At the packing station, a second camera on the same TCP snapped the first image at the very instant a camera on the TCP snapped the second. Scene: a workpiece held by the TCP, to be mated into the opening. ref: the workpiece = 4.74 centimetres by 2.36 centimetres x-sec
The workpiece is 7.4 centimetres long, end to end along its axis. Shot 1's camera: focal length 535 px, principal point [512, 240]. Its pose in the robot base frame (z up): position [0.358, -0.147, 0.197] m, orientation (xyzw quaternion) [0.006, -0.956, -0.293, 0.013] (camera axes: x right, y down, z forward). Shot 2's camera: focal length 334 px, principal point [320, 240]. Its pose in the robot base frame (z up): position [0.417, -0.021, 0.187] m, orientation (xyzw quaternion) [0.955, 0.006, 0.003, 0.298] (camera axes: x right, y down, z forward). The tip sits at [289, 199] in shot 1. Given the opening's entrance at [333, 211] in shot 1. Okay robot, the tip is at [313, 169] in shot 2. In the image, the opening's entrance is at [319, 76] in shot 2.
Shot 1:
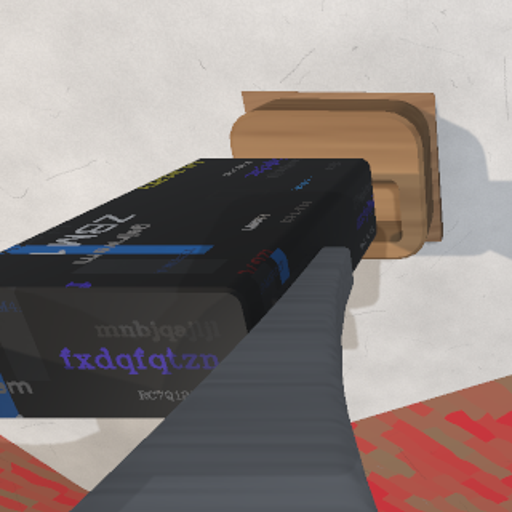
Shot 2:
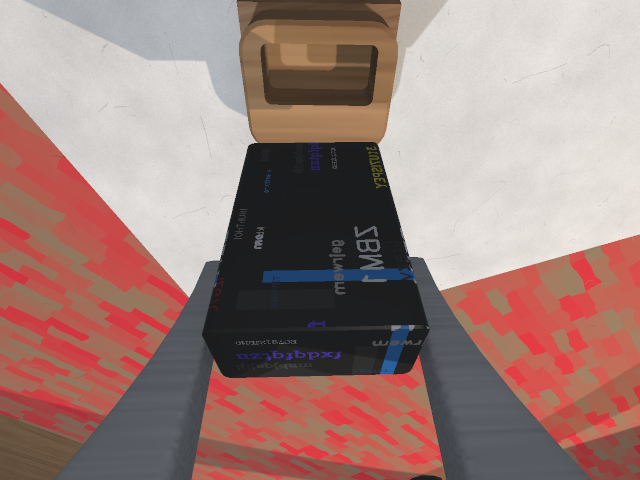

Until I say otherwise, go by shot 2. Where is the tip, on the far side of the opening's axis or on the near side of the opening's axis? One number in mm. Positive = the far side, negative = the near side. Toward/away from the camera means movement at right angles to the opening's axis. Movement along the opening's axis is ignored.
20.6
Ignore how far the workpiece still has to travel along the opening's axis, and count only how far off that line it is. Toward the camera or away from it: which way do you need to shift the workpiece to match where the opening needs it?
Toward
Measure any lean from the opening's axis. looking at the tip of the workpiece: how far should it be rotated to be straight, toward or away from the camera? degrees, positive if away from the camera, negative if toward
+2°
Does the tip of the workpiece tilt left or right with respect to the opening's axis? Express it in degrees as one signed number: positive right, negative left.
-1
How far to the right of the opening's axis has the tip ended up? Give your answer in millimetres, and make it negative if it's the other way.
-1.5
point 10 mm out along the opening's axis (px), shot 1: [325, 222]
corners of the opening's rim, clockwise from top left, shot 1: [259, 179], [398, 180], [402, 242], [271, 242]
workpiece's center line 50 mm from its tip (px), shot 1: [188, 283]
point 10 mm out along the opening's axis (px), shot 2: [319, 84]
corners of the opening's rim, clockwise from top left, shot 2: [259, 43], [379, 45], [371, 106], [265, 104]
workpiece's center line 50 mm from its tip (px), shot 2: [315, 272]
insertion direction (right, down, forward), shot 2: [0.00, -0.69, 0.73]
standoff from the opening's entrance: 41.4 mm
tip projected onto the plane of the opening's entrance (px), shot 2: [314, 122]
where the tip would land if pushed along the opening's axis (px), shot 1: [331, 157]
